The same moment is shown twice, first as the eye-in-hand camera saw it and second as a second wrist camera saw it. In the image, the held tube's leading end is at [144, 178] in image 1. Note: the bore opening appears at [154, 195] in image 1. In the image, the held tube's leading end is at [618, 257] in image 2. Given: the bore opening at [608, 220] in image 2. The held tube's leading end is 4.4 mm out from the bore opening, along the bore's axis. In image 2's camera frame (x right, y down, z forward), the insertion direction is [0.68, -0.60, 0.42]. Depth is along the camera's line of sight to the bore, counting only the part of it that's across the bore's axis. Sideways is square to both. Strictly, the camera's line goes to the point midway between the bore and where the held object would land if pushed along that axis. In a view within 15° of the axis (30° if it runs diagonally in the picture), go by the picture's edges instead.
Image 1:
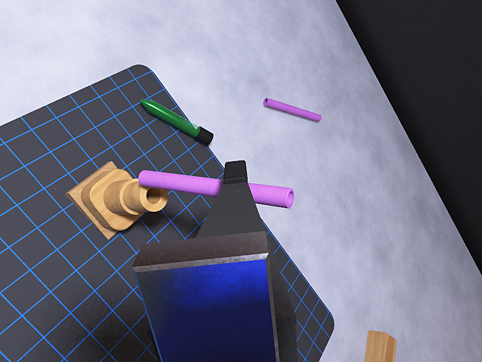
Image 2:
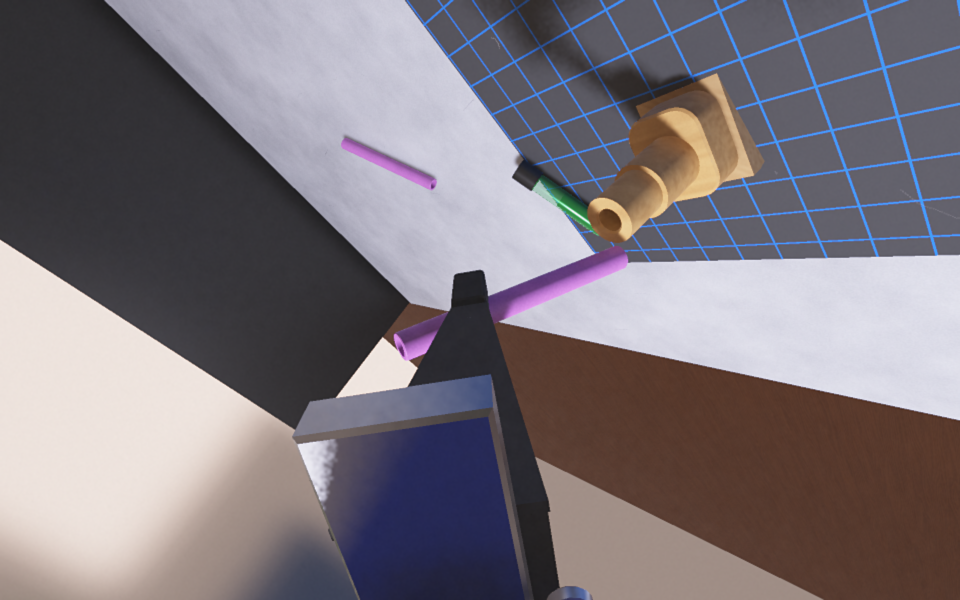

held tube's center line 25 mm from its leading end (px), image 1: [178, 182]
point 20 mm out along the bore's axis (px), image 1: [173, 194]
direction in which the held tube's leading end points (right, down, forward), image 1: [-0.87, -0.10, 0.48]
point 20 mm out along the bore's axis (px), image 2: [576, 251]
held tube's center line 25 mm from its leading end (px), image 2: [566, 279]
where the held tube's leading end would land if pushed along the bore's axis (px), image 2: [625, 250]
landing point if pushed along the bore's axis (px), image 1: [140, 178]
